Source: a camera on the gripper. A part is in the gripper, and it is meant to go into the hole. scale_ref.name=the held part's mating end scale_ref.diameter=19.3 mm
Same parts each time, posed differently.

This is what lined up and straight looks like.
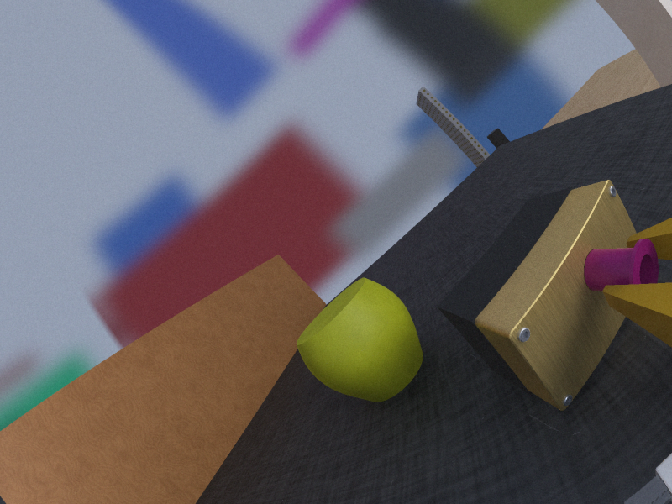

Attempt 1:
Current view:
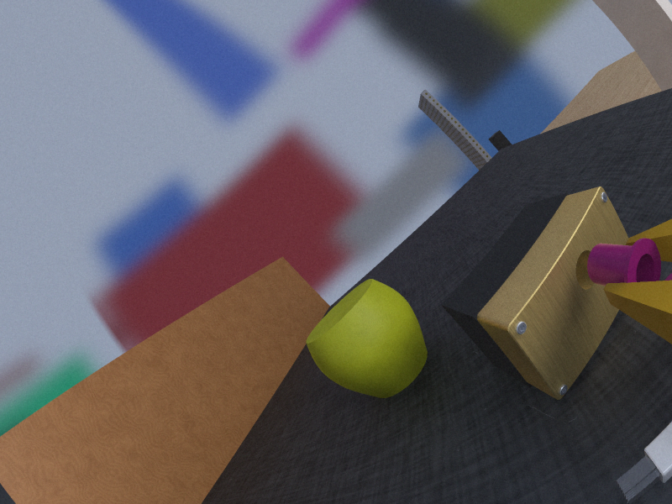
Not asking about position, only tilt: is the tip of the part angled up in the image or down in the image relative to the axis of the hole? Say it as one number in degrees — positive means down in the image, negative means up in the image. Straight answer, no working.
-6
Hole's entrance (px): (587, 269)
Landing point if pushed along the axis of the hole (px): (583, 263)
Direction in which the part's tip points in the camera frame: [0.11, -0.08, 0.99]
